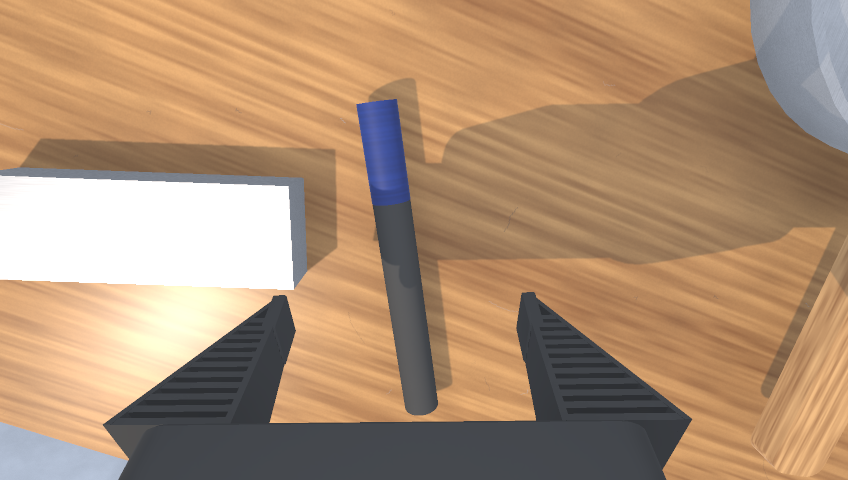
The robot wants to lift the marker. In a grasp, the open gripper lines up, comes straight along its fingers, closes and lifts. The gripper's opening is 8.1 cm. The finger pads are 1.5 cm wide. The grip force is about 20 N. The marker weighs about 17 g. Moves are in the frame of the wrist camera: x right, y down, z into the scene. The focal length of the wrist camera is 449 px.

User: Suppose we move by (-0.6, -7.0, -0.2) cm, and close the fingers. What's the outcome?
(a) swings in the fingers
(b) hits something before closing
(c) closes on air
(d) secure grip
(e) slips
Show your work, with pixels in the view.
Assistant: Open fingertips: (274, 117) and (503, 113)
Their height above the table: 2.8 cm
Way in: clear.
Between the pads: nothing. They close 1.0 cm short of it.
Answer: c

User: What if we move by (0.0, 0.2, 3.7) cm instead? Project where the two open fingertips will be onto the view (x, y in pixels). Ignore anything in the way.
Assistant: (316, 304) and (500, 302)

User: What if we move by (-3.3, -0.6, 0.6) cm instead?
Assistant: (207, 294) and (426, 291)

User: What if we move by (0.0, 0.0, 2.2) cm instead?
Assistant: (307, 304) and (506, 301)

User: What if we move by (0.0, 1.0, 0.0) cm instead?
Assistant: (291, 339) and (518, 337)
